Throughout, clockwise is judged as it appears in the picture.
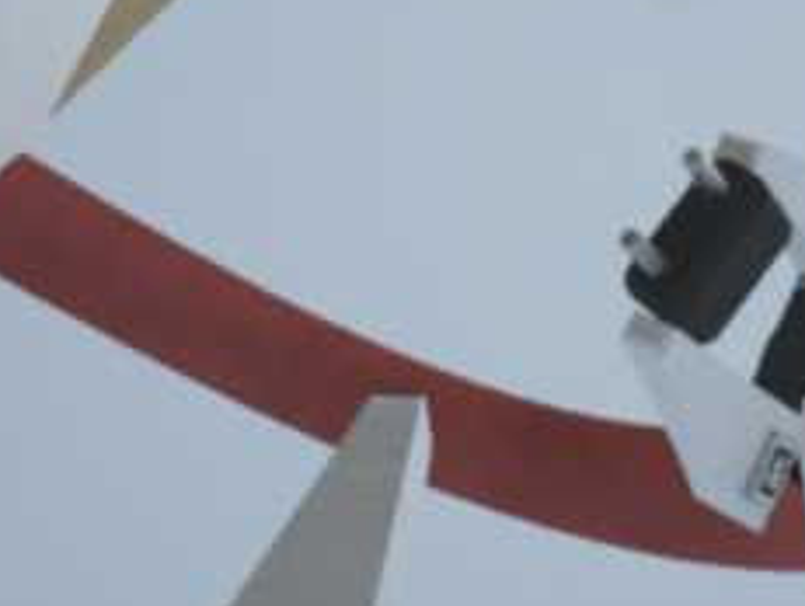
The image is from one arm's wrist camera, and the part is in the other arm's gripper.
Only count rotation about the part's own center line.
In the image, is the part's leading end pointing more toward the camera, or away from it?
toward
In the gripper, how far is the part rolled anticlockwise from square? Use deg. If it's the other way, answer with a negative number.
-11.6
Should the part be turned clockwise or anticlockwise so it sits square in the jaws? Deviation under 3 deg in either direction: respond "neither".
anticlockwise
